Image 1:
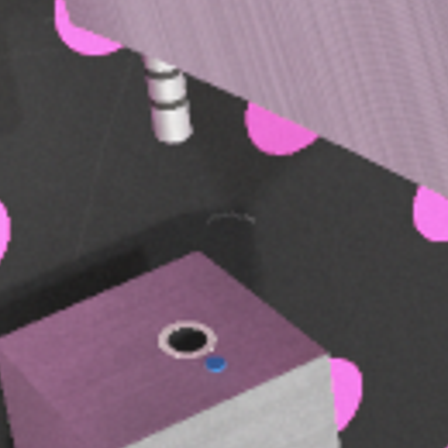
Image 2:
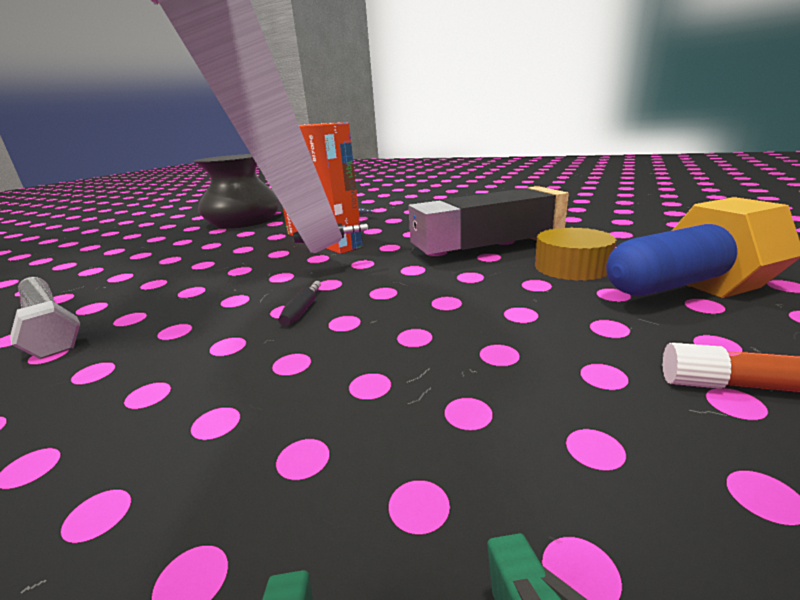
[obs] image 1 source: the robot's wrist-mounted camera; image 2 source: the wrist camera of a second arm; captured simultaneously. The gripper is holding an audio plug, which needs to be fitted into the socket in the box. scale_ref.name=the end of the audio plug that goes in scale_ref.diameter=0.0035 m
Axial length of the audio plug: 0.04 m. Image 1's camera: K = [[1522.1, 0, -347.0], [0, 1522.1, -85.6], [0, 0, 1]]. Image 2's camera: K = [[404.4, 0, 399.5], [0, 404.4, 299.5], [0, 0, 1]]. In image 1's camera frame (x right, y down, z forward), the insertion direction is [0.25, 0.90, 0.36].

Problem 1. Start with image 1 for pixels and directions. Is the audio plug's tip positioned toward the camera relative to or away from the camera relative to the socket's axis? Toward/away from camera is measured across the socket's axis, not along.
Toward
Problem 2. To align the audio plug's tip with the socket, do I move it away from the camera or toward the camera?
Away
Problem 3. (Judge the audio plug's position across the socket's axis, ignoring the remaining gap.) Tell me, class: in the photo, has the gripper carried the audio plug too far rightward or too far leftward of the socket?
It has carried it too far rightward.
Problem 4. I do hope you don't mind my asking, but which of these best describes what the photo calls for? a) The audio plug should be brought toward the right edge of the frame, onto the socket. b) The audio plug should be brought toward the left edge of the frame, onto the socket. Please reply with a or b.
b
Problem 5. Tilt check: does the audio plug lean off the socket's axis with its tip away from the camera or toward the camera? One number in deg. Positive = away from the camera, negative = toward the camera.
0
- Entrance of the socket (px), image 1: [187, 340]
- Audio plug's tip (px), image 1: [173, 136]
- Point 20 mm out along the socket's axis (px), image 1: [163, 187]
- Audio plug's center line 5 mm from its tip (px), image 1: [167, 94]
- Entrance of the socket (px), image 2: [415, 225]
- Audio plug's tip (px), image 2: [367, 227]
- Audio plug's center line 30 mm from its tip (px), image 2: [312, 235]
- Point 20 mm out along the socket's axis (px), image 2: [381, 230]
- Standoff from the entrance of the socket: 27.6 mm
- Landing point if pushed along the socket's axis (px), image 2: [414, 220]
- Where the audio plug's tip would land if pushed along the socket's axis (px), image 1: [205, 354]
